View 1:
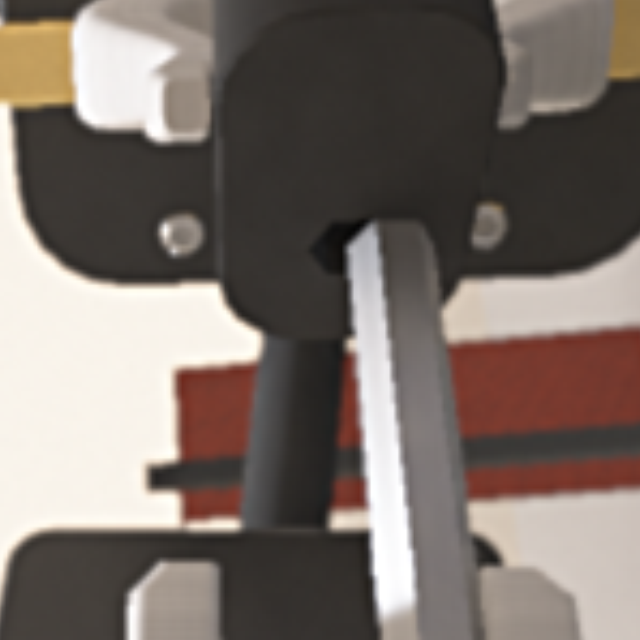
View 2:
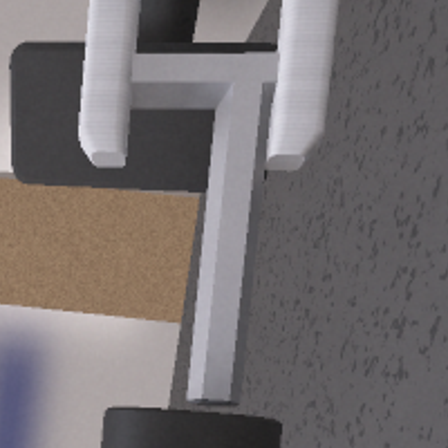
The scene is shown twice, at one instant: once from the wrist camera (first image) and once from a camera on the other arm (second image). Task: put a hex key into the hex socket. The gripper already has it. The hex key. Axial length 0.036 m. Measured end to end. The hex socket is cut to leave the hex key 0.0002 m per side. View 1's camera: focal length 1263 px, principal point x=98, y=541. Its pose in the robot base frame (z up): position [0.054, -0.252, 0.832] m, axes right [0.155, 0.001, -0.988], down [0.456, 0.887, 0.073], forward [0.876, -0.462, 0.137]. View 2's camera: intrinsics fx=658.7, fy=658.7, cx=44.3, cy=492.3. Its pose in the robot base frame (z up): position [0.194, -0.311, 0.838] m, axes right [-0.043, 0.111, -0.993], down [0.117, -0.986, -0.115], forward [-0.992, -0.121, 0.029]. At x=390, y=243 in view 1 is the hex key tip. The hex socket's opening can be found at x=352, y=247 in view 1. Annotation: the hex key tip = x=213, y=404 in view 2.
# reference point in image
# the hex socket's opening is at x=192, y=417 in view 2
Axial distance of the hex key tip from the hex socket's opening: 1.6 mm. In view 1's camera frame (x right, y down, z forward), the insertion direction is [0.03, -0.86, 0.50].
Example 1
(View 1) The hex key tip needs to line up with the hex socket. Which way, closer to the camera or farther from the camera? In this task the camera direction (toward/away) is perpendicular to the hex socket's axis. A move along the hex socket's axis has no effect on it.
farther
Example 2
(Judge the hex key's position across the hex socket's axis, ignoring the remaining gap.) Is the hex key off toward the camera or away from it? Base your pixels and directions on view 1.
toward
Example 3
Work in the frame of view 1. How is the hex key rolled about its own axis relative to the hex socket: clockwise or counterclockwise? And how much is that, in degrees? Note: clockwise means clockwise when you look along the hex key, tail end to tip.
clockwise, 4°
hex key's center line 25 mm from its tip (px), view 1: x=426, y=574
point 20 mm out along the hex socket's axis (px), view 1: x=374, y=494
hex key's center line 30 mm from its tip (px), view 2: x=242, y=115
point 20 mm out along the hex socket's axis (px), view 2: x=212, y=222
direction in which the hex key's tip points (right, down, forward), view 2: [-0.09, 0.99, 0.07]
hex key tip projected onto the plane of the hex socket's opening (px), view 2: x=211, y=420
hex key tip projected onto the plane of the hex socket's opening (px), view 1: x=388, y=225
